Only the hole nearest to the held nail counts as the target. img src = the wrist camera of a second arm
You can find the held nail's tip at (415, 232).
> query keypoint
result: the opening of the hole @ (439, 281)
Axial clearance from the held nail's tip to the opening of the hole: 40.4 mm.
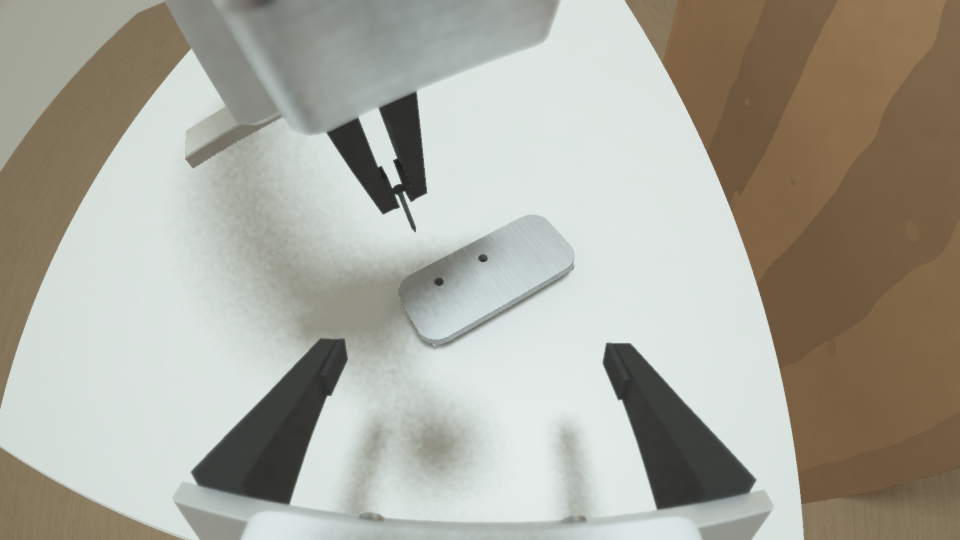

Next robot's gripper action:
Tilt the held nail's upper end 4° right, pivoting on its bottom. Shift the held nail 5.8 mm right and 6.9 mm towards the camera. Then slide it straight in.

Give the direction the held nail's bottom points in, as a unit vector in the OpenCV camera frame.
[0.10, 0.49, 0.86]

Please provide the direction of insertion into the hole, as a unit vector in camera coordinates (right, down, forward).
[0.04, 0.53, 0.85]

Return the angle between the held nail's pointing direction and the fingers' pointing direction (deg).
0°

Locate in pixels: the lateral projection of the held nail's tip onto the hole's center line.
(429, 240)

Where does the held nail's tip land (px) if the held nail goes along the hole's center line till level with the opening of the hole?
(426, 274)

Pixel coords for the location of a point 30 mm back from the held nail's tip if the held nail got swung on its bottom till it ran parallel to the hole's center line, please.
(405, 192)

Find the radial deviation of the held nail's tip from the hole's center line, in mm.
9.0 mm
